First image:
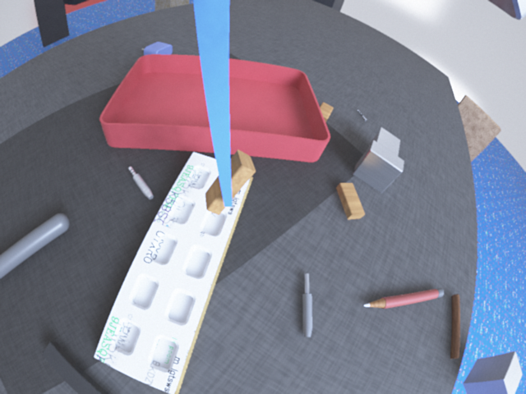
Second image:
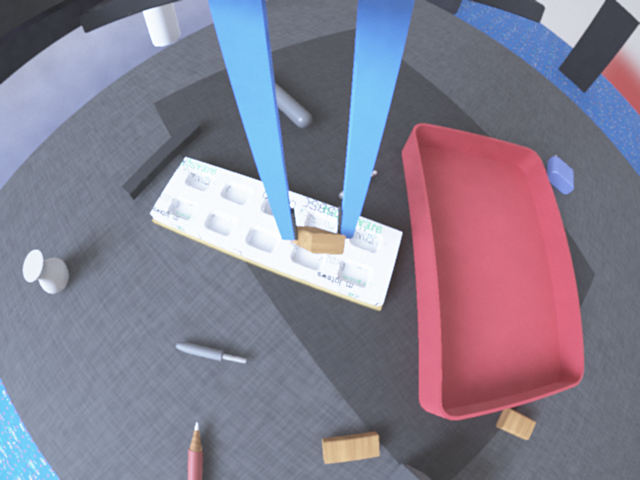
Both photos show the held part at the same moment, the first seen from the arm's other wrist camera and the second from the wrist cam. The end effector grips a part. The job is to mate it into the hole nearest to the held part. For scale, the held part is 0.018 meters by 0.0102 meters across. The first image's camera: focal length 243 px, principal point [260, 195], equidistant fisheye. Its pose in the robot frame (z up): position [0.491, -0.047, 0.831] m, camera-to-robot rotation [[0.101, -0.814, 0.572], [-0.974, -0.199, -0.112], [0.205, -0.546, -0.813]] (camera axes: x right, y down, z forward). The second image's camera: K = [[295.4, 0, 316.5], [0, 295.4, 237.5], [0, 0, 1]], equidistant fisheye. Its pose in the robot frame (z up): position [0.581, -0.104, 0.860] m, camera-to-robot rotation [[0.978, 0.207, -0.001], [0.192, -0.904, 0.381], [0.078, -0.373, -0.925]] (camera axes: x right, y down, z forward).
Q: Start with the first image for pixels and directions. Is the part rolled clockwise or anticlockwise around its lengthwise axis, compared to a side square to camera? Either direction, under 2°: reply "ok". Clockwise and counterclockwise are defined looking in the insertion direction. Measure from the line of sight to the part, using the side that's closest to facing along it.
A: Anticlockwise
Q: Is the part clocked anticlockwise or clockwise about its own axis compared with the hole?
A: Anticlockwise
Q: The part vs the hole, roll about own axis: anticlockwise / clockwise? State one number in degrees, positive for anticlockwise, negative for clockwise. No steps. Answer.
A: 21
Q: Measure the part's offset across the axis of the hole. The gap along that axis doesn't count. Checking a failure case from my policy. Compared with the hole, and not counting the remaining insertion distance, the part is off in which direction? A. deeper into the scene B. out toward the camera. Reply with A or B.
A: B
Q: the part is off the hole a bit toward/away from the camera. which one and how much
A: toward, 4.8 mm
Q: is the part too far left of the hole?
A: yes
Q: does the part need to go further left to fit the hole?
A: no
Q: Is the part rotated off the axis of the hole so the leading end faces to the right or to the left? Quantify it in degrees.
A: 27° left
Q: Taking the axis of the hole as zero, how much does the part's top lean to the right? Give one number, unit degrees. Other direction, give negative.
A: 27
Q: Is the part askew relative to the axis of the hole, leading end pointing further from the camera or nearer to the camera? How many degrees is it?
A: 21° nearer
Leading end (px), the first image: [212, 203]
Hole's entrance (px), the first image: [213, 221]
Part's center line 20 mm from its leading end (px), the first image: [228, 182]
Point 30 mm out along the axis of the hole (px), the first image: [215, 201]
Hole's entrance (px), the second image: [308, 256]
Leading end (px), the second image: [303, 234]
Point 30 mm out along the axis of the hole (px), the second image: [310, 240]
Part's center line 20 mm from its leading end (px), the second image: [315, 239]
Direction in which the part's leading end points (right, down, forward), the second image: [-0.36, -0.14, 0.92]
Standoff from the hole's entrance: 34.5 mm
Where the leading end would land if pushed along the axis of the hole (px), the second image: [301, 252]
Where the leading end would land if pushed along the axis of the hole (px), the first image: [210, 226]
